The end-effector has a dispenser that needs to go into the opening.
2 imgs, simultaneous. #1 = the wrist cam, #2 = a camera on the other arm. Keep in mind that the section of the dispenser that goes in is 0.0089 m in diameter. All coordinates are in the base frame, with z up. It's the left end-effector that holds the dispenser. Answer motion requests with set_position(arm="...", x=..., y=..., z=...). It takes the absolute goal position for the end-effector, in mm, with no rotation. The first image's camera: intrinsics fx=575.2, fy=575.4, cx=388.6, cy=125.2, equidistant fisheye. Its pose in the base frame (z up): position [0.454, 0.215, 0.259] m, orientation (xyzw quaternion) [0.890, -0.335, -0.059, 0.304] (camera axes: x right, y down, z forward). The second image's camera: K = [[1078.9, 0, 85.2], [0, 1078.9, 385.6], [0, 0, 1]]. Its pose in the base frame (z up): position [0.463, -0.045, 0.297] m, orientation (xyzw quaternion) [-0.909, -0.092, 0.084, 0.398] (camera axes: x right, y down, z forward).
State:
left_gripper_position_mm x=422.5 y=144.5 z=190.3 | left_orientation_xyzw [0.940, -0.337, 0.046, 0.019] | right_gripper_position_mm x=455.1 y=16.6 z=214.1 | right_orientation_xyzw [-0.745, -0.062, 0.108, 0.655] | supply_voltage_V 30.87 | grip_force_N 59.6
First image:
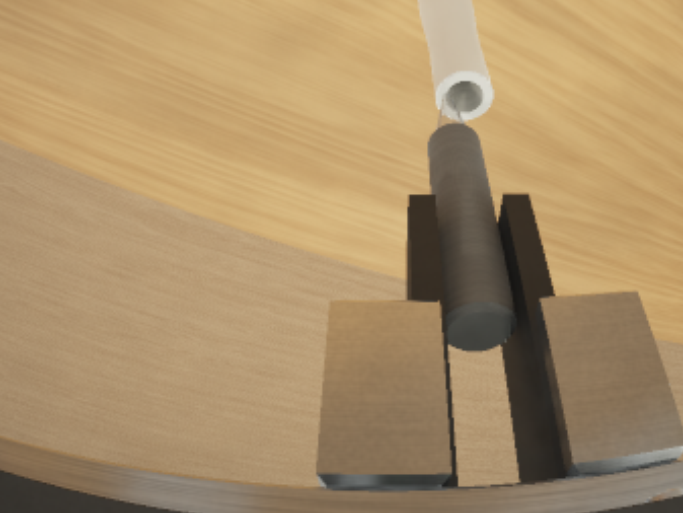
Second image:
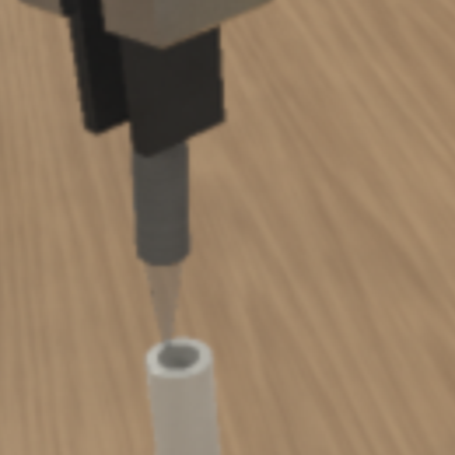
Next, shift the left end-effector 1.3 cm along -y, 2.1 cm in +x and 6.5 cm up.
set_position(arm="left", x=443.5, y=131.5, z=255.3)
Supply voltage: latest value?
30.87 V
